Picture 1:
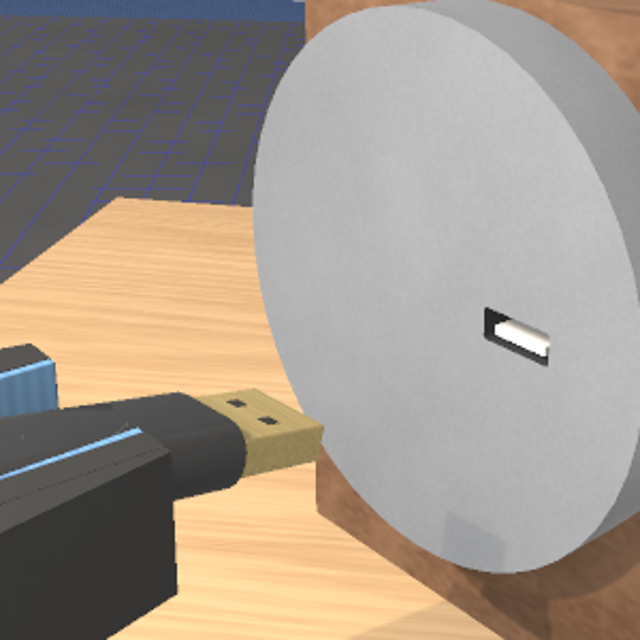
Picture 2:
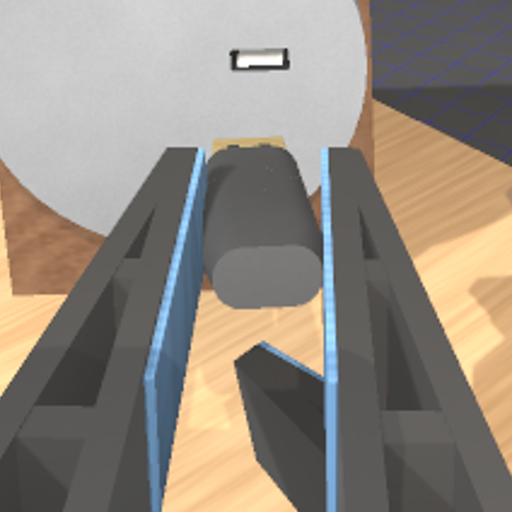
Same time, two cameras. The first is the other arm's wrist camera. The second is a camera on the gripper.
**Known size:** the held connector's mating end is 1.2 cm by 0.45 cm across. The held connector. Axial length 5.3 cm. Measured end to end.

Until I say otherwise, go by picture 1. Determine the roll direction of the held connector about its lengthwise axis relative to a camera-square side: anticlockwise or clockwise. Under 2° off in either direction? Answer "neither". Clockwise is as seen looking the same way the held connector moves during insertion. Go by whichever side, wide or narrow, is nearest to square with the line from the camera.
clockwise
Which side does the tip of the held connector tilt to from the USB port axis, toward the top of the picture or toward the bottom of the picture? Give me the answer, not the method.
down
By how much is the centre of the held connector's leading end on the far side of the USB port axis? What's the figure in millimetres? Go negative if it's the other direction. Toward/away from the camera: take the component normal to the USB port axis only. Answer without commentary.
0
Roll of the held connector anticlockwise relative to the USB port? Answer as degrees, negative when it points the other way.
-2
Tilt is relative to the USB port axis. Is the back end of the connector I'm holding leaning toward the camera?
Yes.
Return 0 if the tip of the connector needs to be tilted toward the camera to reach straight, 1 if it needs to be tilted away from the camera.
0
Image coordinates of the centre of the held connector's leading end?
(286, 423)
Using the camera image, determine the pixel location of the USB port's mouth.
(515, 336)
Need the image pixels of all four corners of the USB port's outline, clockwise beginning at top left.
(484, 306), (549, 334), (547, 367), (483, 338)
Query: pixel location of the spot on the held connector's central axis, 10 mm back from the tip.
(218, 436)
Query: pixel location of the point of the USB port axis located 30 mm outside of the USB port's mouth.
(340, 404)
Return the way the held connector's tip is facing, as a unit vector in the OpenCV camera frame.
[0.57, -0.04, 0.82]
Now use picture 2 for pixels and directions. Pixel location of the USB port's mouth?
(259, 60)
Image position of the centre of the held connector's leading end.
(247, 150)
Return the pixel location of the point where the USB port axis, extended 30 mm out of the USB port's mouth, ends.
(250, 129)
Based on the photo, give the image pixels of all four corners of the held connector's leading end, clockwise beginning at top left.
(212, 138), (282, 136), (283, 162), (212, 165)
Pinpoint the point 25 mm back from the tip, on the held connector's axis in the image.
(255, 197)
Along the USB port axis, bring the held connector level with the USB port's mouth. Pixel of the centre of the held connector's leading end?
(259, 59)
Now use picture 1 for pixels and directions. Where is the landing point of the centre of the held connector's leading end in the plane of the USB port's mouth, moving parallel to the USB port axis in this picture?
(515, 335)
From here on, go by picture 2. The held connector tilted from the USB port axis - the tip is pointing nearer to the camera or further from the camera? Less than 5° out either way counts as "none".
further
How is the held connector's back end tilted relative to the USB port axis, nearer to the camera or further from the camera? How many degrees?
15° nearer
